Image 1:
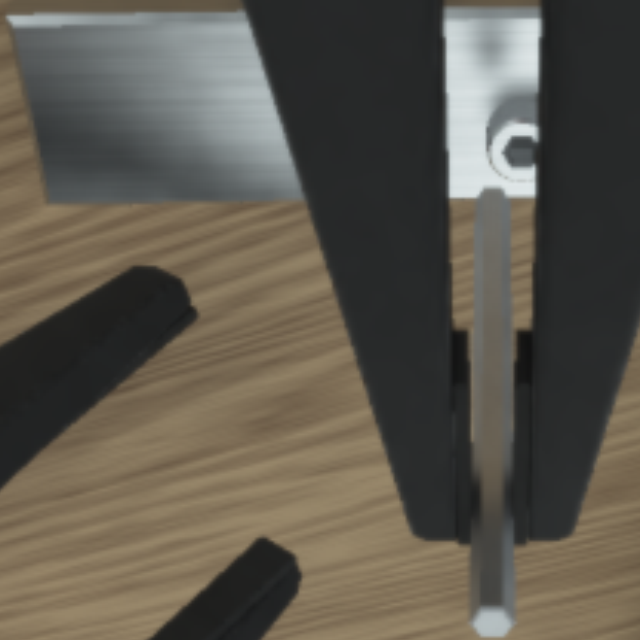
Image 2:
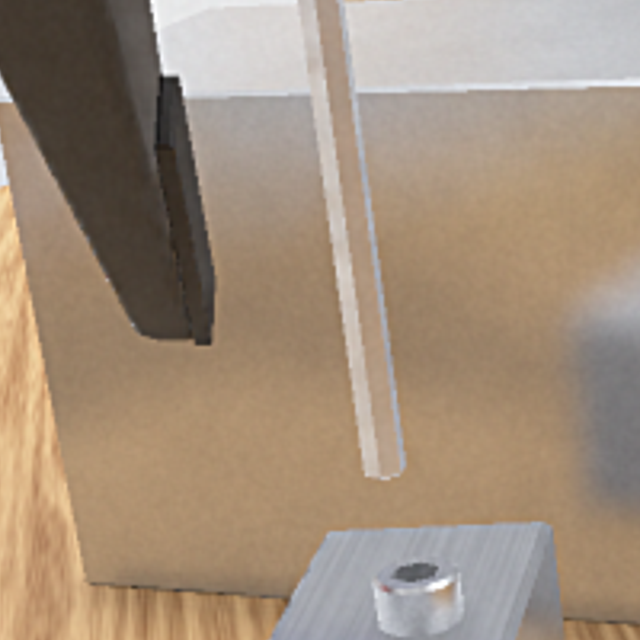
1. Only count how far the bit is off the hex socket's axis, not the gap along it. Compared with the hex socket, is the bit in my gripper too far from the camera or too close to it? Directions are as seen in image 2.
It's too close to the camera.

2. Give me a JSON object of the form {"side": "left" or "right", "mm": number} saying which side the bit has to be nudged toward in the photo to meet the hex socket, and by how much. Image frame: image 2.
{"side": "right", "mm": 1}

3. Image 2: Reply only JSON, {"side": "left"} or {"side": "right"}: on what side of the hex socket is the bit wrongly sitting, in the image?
{"side": "left"}
